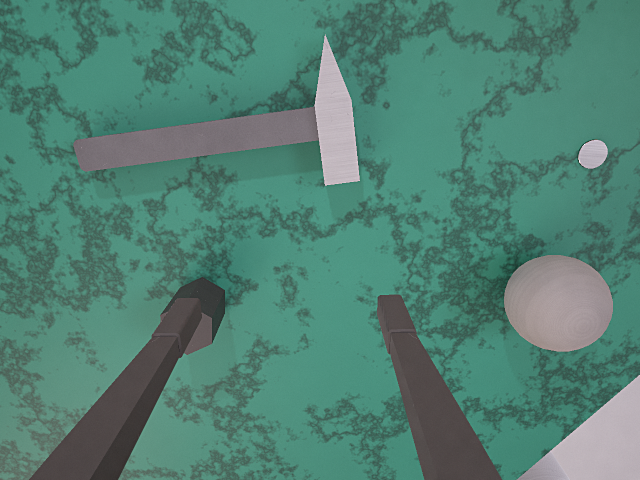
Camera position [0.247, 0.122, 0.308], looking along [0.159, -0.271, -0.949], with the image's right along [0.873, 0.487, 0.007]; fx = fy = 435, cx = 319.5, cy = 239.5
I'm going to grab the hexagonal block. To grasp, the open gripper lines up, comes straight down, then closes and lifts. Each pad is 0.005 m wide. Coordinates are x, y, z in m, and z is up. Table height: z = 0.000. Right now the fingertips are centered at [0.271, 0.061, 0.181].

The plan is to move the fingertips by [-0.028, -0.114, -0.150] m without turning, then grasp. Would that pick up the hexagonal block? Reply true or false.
true

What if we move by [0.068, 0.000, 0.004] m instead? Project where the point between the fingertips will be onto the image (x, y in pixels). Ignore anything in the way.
[465, 399]

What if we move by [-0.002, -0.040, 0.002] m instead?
[230, 398]

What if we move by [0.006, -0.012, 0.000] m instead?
[288, 343]

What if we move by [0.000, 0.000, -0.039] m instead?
[295, 262]
